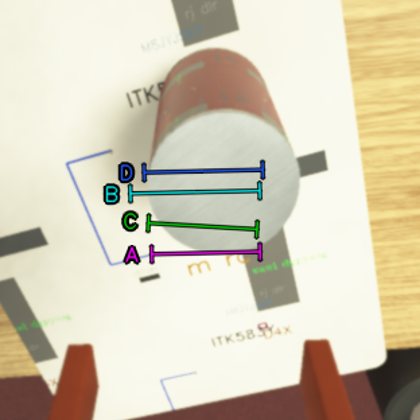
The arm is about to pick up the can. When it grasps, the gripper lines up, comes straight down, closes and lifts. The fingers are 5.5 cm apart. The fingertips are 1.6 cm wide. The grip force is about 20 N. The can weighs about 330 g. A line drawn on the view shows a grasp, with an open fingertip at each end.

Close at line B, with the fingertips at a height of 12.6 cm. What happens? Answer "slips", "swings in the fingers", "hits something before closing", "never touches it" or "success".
never touches it
